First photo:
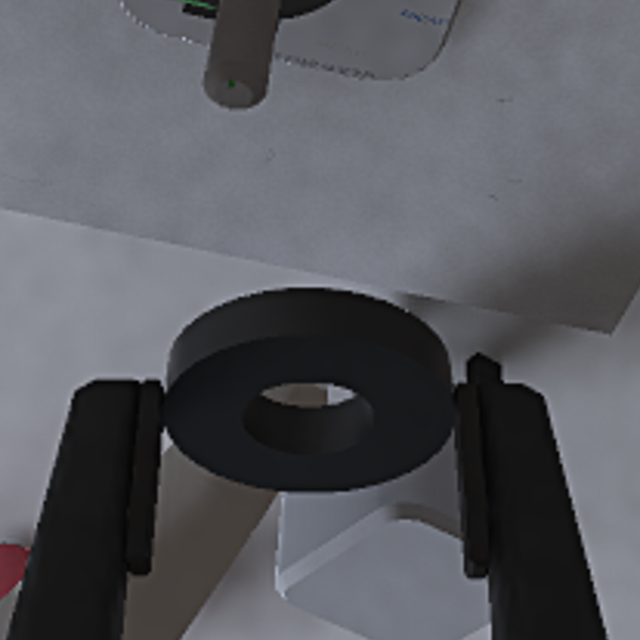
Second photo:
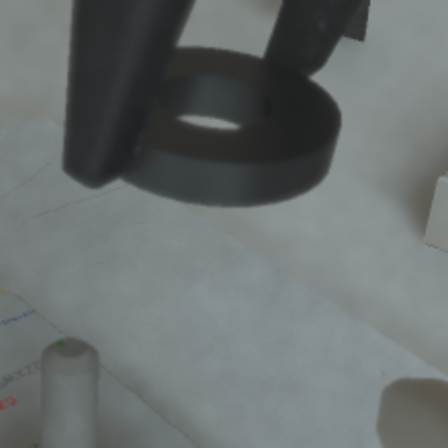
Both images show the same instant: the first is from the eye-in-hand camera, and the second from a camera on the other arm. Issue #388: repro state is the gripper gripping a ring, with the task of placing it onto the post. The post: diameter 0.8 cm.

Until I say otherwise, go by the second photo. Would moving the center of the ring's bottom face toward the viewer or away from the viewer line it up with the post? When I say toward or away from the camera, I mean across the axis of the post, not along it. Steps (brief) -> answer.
The second photo: leading end at [204, 143], post at [70, 347]
The first photo: leading end at [308, 371], post at [233, 95]
Let g be the gap along the axis, d the offset away from the second photo's camera, and s the offset to the right in the second photo
s ≈ 15.5 mm
In the second photo it looks 24.7 mm out along the axis: 0.79 g + 0.62 d - 0.04 s = 24.7
In the first photo it looks 27.1 mm out along the axis: 0.68 g - 0.53 d + 0.51 s = 27.1
Solving: g = 30.1 mm, d = 2.4 mm
So: Toward
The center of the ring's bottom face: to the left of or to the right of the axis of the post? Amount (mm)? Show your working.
Leading end at [204, 143], post at [70, 347]
Gap along the axis ≈ 30.2 mm
Pushed straight on, it lands at [185, 342]
Its miss has a component of 114.9 px to the right
Scale that way ≈ 7.43 px/mm
Offset = 114.9 / 7.43 = 15.5 mm
So: Right, 15.5 mm
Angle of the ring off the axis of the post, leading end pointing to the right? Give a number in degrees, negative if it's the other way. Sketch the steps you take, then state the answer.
Leading end at [204, 143]
10 mm back along its center line: [219, 65]
If it were straight, that would be at [212, 65]
The difference has a component of 7.5 px to the right
At about 8.84 px/mm, that's 7.5 / 8.84 = 0.8 mm
Its back end leans asin(0.8 / 10) = 5° that way, so its leading end points to the left
So: -5
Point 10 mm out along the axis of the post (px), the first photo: [223, 154]
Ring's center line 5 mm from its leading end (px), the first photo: [308, 414]
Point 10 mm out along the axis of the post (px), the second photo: [71, 287]
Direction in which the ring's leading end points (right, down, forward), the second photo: [-0.05, 0.77, 0.63]
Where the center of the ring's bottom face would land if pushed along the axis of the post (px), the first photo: [325, 164]
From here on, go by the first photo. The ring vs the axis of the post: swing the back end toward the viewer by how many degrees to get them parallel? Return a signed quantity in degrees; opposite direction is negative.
3
